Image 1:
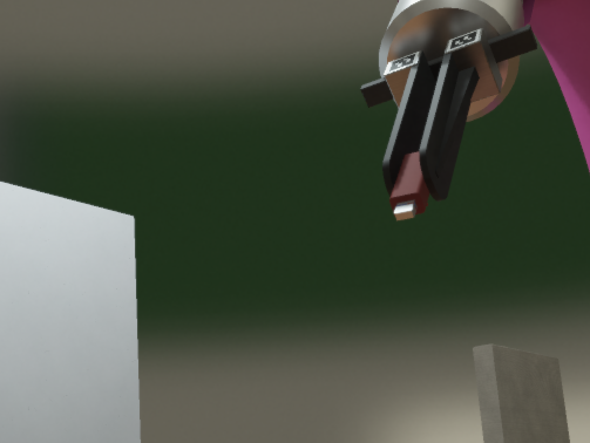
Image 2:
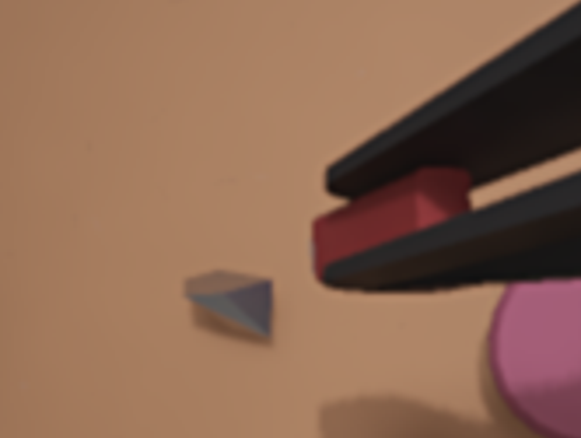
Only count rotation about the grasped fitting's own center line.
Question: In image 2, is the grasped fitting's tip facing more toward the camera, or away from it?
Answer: away

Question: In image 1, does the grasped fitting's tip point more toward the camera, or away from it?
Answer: toward
